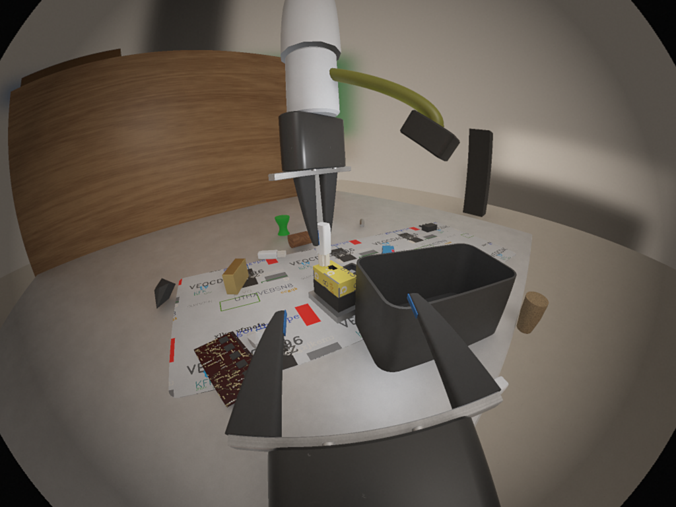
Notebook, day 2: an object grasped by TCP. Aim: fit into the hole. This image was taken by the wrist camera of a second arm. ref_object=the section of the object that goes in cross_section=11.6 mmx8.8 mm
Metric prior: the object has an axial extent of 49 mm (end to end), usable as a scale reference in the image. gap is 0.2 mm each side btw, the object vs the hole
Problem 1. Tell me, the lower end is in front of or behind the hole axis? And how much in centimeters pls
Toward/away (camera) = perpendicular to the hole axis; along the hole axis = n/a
Hard to tell from this view: probably between 0.1 cm in front and 1.0 cm behind. A closer look or another angle would help.
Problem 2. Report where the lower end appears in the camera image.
[324, 264]
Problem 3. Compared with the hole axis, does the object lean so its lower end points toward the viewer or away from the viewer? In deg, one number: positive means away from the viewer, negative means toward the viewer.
0.3
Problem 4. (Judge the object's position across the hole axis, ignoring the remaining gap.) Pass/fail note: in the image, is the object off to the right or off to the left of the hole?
Off to the left
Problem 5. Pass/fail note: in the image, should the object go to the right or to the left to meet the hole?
To the right
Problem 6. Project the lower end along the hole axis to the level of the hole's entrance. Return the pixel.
[324, 267]
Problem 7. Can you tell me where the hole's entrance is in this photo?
[332, 267]
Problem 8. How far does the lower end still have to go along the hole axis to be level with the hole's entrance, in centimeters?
0.4 cm
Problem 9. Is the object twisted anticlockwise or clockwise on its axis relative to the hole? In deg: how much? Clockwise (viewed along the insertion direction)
Unclear from this view: probably between 11.0° anticlockwise and 58.0° anticlockwise. A closer look or another angle would help.
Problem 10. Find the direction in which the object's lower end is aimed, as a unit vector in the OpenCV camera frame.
[0.01, 0.92, 0.40]
